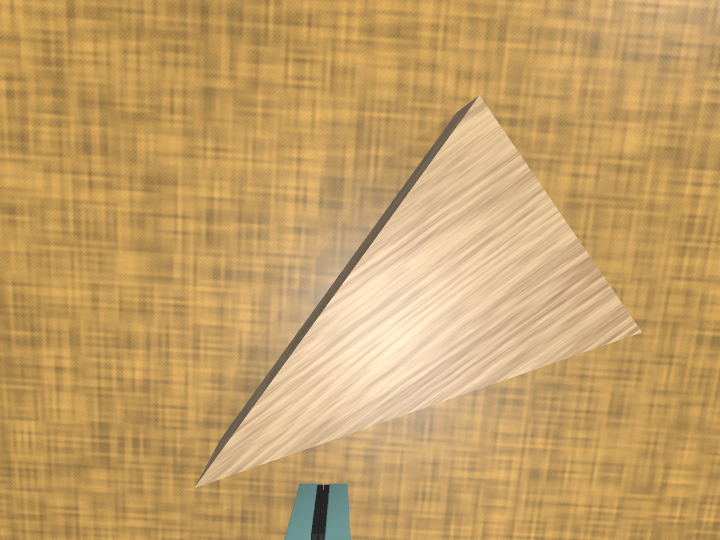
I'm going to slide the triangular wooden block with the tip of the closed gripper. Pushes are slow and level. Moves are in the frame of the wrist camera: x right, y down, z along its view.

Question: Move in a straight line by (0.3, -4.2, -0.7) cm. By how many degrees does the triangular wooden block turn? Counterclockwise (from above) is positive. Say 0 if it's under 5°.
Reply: -19

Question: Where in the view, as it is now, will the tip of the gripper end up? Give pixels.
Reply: (331, 372)

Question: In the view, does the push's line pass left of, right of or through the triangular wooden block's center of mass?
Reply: Left of it
